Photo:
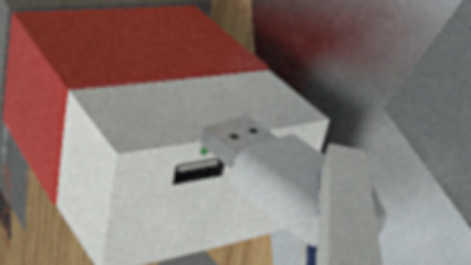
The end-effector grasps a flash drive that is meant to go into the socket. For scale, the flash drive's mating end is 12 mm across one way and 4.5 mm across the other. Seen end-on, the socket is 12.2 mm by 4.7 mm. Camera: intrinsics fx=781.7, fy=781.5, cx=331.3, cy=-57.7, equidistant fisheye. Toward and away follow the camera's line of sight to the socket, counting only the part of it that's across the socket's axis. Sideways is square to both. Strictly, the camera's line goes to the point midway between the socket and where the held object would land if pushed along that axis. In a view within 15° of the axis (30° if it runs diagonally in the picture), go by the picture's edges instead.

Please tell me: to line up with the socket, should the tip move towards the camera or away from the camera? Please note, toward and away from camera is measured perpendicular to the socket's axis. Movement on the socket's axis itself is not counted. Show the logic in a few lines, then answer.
Tip at (223, 129), socket at (199, 170)
Gap along the axis ≈ 1.0 mm
Pushed straight in, it lands at (221, 126)
Its miss has a component of 17.1 px towards the camera
Scale that way ≈ 3.23 px/mm
Offset = 17.1 / 3.23 = 5.3 mm
=> away
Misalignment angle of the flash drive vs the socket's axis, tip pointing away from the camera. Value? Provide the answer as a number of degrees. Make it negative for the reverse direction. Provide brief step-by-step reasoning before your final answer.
Tip at (223, 129)
20 mm back along its center line: (291, 179)
If it were straight, that would be at (279, 183)
The difference has a component of 6.2 px away from the camera
At about 3.14 px/mm, that's 6.2 / 3.14 = 2.0 mm
Its tail end leans asin(2.0 / 20) = 6° that way, so its tip points towards the camera
=> -6
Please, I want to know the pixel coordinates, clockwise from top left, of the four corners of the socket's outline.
(176, 165), (225, 157), (221, 175), (172, 184)
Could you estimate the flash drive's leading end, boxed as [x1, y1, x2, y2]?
[199, 114, 246, 144]
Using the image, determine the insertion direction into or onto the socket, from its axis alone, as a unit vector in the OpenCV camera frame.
[-0.62, -0.35, 0.70]
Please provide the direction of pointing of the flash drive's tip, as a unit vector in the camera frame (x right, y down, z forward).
[-0.72, -0.34, 0.60]
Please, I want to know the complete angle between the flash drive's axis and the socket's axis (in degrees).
8°
